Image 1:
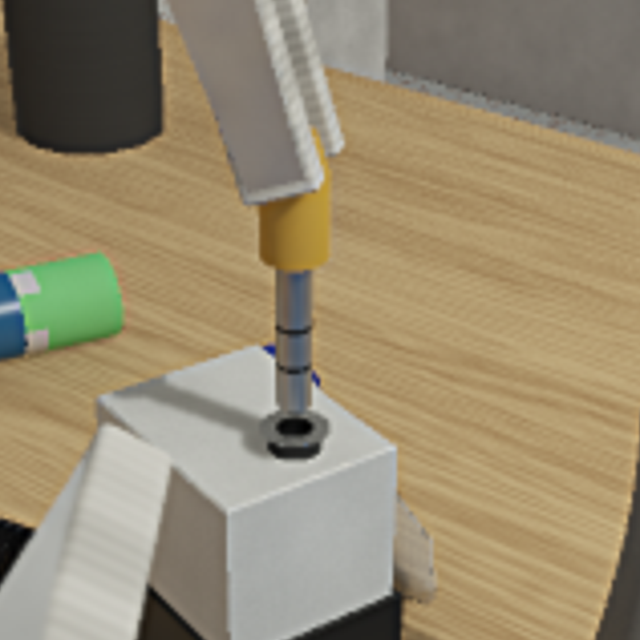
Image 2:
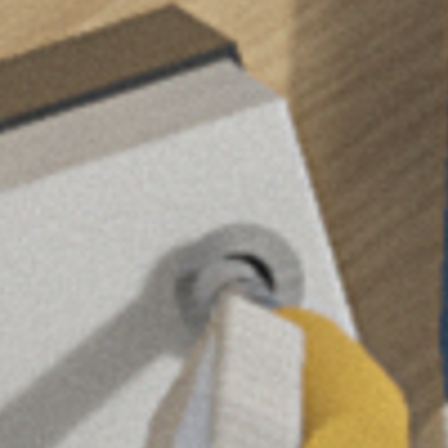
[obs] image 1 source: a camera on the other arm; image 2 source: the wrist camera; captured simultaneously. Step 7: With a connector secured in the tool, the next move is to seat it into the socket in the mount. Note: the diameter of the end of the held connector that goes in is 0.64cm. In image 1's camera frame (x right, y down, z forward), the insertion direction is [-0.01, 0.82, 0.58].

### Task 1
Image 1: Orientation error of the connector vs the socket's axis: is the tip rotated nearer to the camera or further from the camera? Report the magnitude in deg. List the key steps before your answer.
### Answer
If it were straight, the connector would be seen about 58° from end-on
It's seen about 58° from end-on
Its tail end leans 58 - 58 = 0°
So: 0 deg

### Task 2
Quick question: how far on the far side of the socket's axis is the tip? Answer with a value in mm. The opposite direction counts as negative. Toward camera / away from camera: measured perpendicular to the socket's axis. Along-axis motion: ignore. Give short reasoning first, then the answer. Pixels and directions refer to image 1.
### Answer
Image 1: tip at [294, 408], socket at [294, 427]
Image 2: tip at [225, 289], socket at [240, 287]
Let g be the gap along the axis, d the offset away from image 1's camera, and s the offset to the right in image 1
s ≈ -0.1 mm
In image 1 it looks 3.4 mm out along the axis: 0.85 g + 0.53 d = 3.4
In image 2 it looks -0.7 mm out along the axis: 0.29 g - 0.75 d - 0.59 s = -0.7
Solving: g = 2.7 mm, d = 2.1 mm
So: +2.1
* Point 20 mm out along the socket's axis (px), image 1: [294, 327]
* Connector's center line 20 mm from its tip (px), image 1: [294, 308]
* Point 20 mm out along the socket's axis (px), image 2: [279, 340]
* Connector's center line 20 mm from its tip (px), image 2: [265, 344]
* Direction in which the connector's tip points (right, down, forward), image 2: [-0.23, -0.25, 0.94]
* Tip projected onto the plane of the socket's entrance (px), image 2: [220, 282]
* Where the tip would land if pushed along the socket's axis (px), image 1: [294, 421]
